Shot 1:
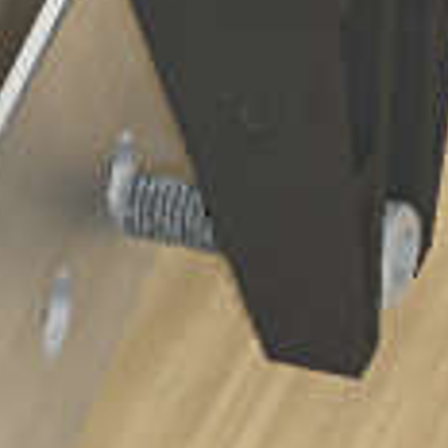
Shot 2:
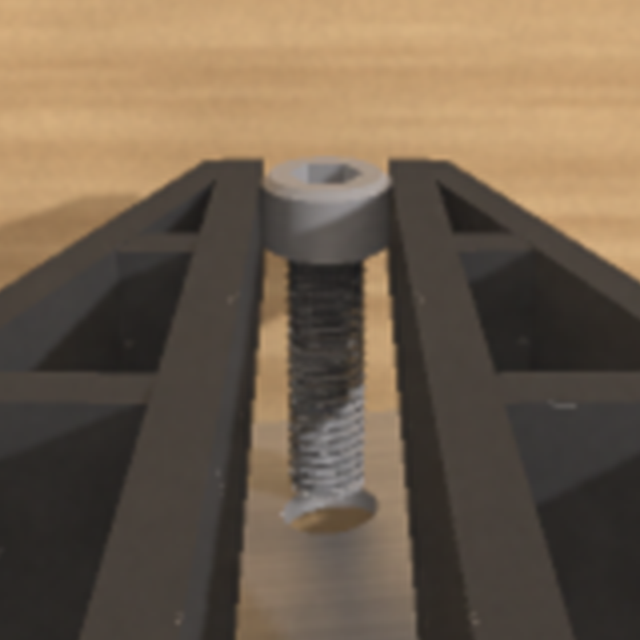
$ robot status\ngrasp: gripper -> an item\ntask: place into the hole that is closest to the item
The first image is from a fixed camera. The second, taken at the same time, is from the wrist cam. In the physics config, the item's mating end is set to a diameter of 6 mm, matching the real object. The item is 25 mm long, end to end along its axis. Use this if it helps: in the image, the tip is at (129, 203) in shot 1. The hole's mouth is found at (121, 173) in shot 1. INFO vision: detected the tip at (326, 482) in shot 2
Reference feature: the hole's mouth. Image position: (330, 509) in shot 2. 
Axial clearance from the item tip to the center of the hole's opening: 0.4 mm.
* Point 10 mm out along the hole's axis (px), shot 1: (233, 188)
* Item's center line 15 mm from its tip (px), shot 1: (292, 236)
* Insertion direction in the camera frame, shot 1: [-0.97, -0.12, 0.23]
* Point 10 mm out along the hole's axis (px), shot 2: (316, 391)
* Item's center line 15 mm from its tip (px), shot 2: (326, 304)
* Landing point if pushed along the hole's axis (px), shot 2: (327, 487)
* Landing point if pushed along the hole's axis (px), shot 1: (124, 202)
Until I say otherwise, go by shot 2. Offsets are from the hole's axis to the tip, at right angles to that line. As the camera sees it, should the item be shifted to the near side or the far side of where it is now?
the near side
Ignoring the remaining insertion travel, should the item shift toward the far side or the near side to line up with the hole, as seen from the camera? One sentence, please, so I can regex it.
It should shift toward the near side.
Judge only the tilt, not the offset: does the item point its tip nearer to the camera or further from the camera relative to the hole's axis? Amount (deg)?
0.7° further
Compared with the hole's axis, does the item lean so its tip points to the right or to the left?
Left
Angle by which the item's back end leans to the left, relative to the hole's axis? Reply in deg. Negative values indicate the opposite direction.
-5.8
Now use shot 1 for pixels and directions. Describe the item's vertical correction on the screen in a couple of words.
Move it up
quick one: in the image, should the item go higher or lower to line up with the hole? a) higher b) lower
a
